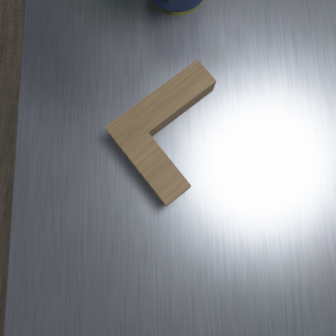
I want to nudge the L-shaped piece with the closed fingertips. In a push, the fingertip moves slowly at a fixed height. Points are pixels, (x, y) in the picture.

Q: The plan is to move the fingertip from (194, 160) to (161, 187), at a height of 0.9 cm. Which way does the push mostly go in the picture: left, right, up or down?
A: left

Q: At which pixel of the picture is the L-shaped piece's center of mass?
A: (160, 130)

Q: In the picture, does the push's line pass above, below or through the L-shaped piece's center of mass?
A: Below it

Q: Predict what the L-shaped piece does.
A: It slides, and turns clockwise by about 25° (seen from above).
